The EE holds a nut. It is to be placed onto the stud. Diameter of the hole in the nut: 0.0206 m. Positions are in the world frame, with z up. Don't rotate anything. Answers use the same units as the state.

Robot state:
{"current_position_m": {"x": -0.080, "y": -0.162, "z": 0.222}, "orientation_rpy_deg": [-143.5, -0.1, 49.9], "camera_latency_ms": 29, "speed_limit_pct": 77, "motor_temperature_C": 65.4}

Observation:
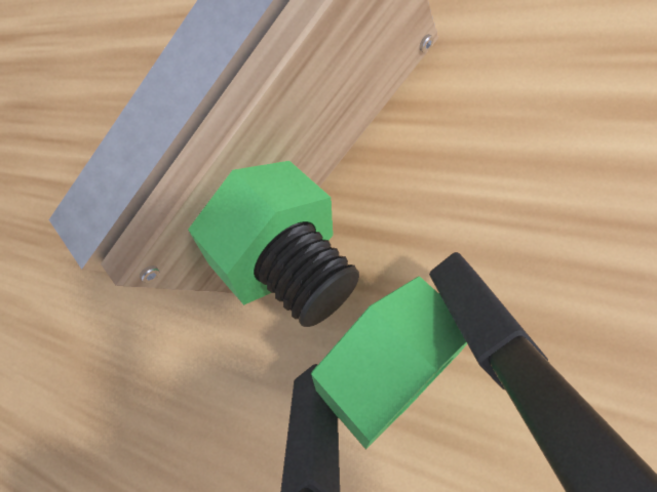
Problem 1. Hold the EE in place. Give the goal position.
{"x": -0.080, "y": -0.162, "z": 0.222}
